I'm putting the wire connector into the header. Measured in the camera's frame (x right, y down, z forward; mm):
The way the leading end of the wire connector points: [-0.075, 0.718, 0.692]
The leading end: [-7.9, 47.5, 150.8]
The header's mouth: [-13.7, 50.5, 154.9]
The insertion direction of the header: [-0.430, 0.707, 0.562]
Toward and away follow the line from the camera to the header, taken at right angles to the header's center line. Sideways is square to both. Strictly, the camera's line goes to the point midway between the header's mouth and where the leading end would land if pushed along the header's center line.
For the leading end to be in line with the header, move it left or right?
left
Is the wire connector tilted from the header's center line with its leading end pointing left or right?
right
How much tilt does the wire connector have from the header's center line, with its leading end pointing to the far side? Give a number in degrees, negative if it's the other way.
15
